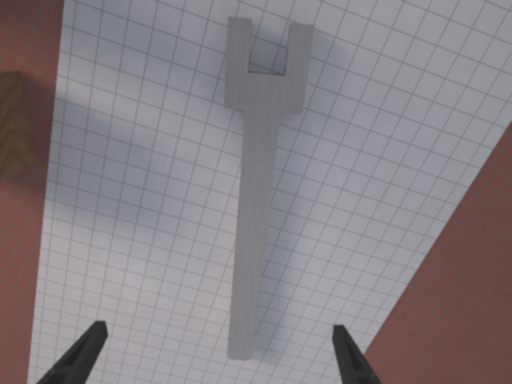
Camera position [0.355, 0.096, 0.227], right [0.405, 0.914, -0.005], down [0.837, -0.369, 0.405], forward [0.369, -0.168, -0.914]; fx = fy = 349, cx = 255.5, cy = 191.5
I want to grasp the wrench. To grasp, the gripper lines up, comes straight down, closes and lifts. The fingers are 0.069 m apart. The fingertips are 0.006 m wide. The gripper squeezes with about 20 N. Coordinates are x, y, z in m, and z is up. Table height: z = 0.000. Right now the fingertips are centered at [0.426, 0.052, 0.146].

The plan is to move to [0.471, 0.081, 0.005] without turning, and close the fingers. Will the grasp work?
No.

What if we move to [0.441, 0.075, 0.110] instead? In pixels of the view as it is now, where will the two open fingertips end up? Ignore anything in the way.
[210, 267] and [380, 270]

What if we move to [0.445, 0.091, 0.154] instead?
[249, 354] and [489, 358]

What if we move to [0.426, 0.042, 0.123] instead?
[108, 289] and [295, 292]

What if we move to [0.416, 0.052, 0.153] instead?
[77, 323] and [326, 328]

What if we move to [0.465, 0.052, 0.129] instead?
[180, 364] and [356, 367]

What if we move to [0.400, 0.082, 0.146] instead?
[148, 227] and [408, 232]
